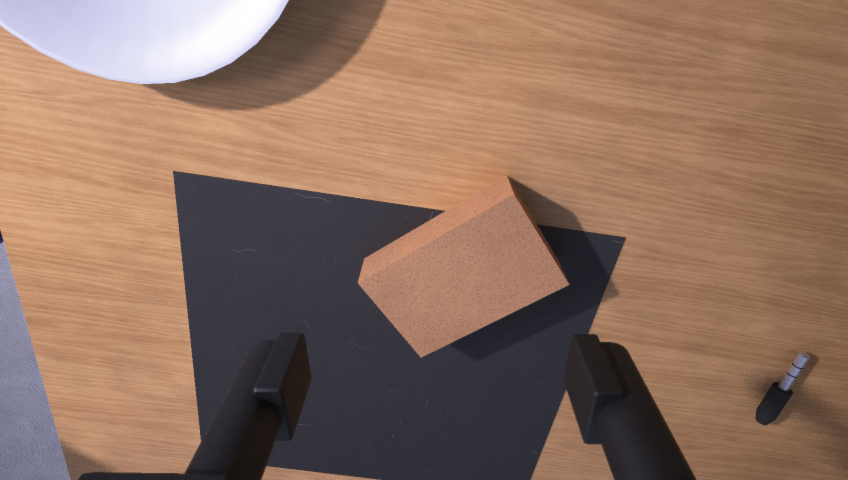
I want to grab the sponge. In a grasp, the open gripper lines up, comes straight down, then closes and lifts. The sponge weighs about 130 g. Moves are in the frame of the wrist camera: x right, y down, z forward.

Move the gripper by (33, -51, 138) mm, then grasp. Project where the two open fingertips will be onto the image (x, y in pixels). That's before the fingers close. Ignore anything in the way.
(433, 199) and (551, 199)

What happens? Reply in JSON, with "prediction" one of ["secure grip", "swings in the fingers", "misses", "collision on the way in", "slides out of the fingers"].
{"prediction": "slides out of the fingers"}

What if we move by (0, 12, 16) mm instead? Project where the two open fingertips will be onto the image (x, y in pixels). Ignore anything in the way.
(322, 387) and (549, 388)

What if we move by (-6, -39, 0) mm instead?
(286, 199) and (543, 198)

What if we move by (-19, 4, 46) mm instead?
(286, 336) and (471, 337)

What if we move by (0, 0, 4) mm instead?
(312, 352) and (561, 353)

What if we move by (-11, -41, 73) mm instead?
(324, 208) and (482, 208)

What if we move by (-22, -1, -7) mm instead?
(206, 360) and (480, 362)

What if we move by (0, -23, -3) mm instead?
(305, 264) and (570, 264)

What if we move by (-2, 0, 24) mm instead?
(321, 336) and (534, 337)
